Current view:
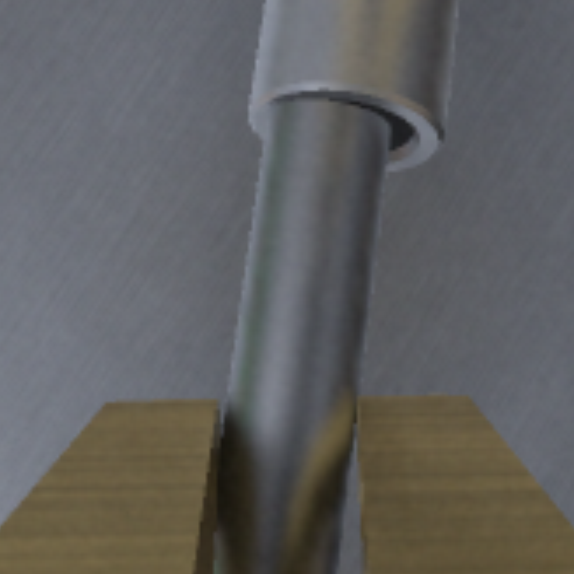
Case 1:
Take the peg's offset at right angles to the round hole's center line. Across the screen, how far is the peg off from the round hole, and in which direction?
1.2 mm to the left
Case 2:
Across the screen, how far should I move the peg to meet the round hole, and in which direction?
1.2 mm to the right
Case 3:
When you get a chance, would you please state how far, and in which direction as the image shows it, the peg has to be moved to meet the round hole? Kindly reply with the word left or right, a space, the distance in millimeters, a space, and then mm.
right 1.2 mm
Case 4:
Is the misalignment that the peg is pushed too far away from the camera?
No
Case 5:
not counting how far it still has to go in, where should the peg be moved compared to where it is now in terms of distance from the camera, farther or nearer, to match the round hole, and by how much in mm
farther, 2.0 mm
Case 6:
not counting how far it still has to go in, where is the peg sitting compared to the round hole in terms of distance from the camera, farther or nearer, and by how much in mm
nearer, 2.0 mm
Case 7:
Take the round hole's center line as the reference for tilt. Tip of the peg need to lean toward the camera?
No
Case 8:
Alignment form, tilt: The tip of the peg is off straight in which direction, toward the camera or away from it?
The tip is off straight by 4° toward the camera.
